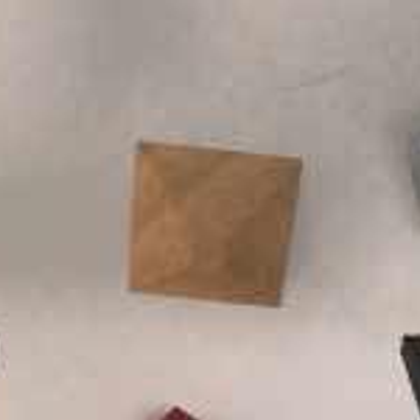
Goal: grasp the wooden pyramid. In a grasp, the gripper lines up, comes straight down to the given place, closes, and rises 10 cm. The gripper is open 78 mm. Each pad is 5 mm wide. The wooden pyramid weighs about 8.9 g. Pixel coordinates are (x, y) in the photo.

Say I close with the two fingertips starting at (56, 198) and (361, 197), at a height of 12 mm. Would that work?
No.
